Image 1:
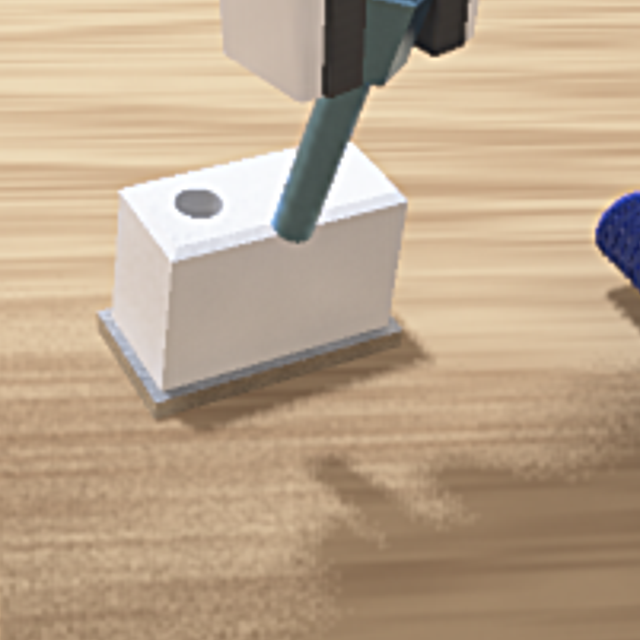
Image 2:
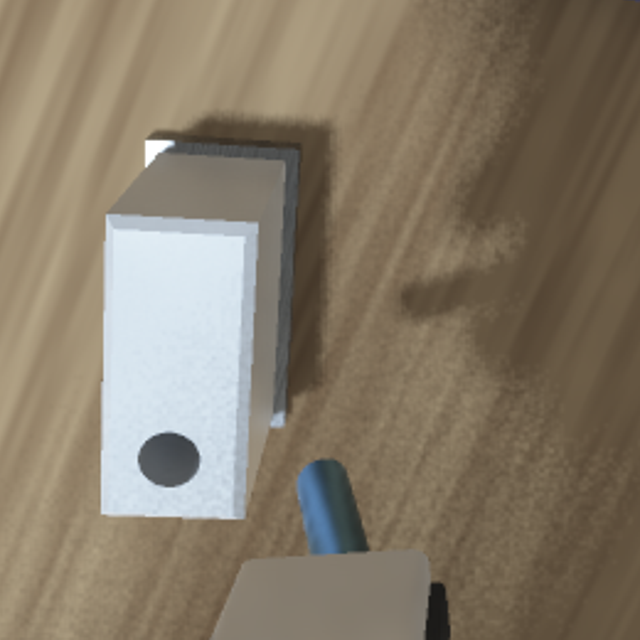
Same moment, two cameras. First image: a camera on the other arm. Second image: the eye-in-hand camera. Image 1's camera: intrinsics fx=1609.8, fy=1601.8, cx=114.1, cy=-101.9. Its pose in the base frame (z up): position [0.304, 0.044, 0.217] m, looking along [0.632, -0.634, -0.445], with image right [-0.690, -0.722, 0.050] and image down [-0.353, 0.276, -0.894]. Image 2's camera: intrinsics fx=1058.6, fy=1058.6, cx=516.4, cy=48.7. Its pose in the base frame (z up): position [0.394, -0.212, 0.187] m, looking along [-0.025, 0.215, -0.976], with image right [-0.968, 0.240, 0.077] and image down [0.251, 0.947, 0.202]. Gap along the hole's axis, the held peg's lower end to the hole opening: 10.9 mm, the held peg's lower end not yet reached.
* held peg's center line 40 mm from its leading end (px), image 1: (359, 51)
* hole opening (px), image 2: (169, 459)
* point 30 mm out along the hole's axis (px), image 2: (108, 604)
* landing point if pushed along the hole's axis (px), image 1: (286, 277)
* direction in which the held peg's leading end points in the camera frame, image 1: [-0.18, 0.78, 0.60]
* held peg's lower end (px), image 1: (292, 225)
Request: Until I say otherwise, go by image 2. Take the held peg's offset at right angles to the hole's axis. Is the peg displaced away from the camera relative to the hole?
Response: No
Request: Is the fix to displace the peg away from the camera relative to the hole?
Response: Yes
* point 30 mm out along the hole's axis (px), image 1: (211, 60)
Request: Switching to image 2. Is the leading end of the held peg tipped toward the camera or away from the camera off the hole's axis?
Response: away
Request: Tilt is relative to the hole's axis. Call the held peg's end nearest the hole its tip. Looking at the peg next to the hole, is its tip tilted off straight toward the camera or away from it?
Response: Its tip is tilted off away from the camera.
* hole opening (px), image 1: (198, 203)
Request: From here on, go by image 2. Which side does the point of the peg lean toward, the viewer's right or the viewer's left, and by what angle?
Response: The viewer's left, 13°
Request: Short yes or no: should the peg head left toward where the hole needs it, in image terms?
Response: Yes
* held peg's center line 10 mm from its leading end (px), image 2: (332, 525)
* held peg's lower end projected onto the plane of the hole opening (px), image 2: (329, 438)
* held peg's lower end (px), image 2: (322, 482)
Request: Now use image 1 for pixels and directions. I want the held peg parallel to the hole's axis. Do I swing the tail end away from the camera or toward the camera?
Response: away
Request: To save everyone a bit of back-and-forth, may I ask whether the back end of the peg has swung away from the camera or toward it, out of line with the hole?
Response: Toward
